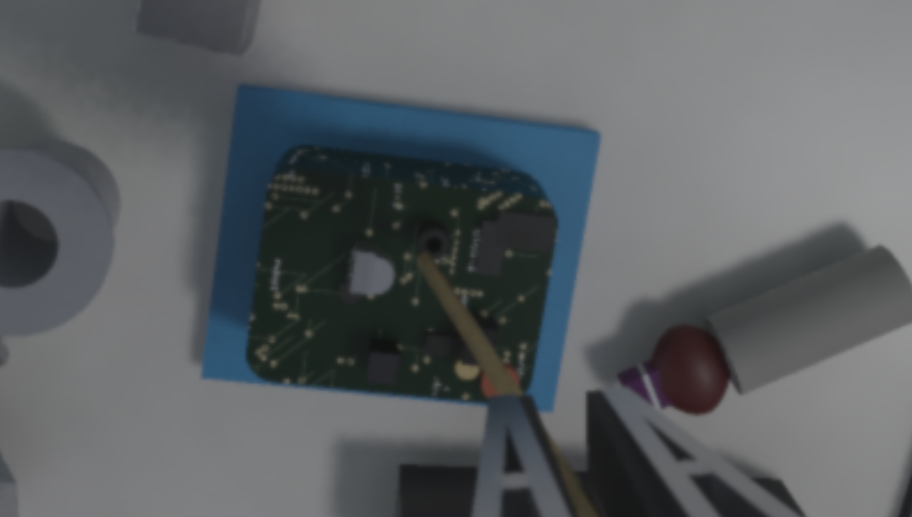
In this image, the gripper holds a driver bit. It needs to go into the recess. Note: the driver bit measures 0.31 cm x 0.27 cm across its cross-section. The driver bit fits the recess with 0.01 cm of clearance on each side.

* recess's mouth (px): (434,245)
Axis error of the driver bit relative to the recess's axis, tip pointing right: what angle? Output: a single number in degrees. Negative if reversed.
-16
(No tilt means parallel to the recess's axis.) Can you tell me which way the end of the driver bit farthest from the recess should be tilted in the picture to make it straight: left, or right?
Left
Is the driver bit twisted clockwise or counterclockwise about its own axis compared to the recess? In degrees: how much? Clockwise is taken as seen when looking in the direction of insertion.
Unclear from this view: somewhere between 26° clockwise and 8° counterclockwise. I'd look again from closer, or from another side.
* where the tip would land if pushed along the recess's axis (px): (423,253)
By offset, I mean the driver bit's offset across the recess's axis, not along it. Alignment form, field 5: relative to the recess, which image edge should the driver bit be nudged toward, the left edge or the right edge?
Right edge
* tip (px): (423,259)
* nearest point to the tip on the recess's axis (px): (435,251)
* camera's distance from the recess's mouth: 18.1 cm
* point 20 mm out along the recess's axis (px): (441,290)
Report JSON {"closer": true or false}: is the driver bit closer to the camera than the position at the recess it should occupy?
{"closer": false}
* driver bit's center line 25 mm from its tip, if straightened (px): (431,320)
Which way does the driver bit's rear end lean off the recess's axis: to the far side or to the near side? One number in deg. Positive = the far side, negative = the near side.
14
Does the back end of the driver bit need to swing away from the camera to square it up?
No
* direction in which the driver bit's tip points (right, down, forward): [-0.38, -0.32, 0.87]
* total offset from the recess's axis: 2.6 mm
